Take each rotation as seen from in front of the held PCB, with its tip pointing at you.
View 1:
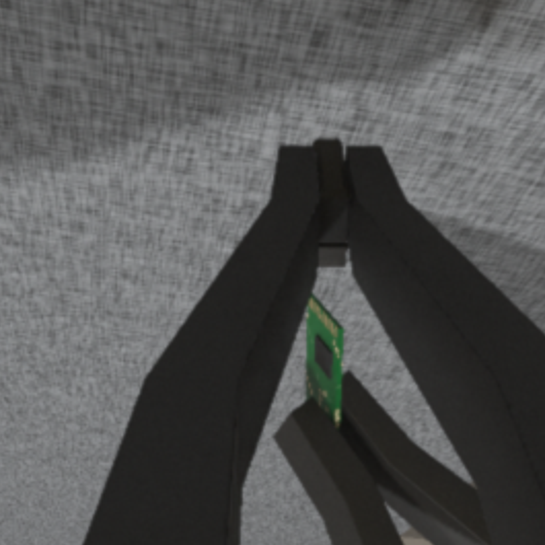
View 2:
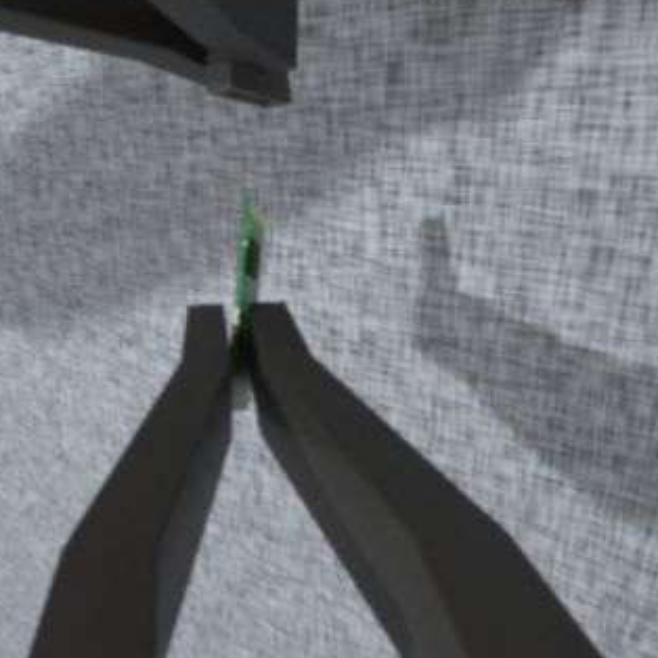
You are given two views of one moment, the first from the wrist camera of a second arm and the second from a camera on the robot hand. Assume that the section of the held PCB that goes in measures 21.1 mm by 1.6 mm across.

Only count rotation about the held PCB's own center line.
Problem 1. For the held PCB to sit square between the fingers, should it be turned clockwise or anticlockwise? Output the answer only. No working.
anticlockwise
